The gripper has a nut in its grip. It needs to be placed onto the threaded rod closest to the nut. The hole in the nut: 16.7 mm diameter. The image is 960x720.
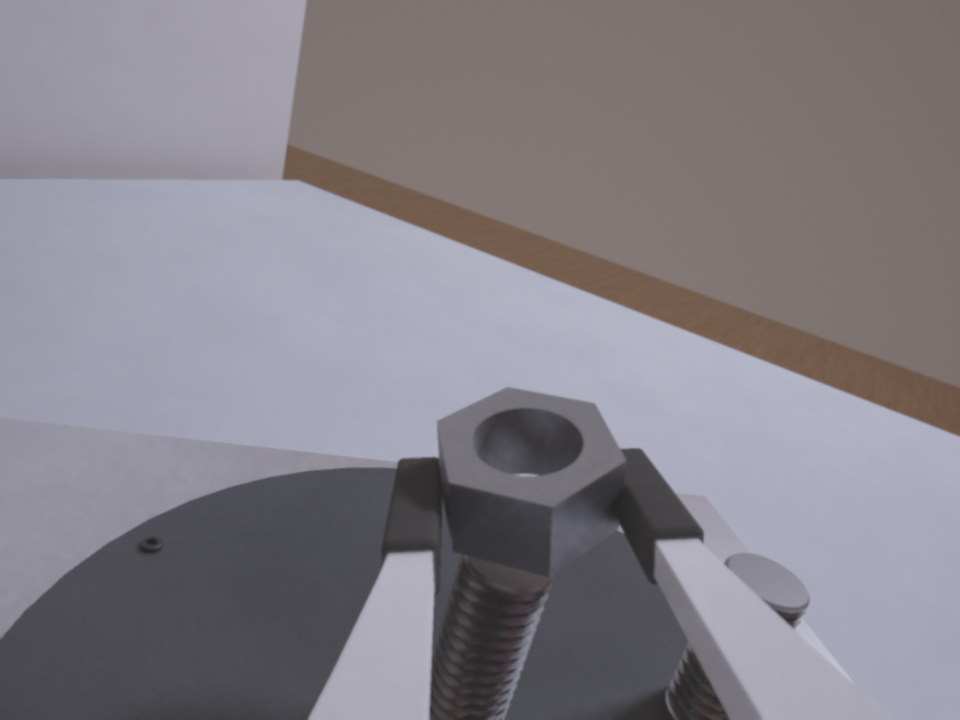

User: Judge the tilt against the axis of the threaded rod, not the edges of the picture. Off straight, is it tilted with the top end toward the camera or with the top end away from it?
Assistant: Top toward
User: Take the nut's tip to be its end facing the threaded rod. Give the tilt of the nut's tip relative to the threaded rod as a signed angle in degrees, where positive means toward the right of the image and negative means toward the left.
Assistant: +12°
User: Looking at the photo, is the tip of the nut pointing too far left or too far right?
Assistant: It's pointing too far right.
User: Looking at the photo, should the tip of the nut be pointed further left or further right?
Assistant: It should be pointed further left.
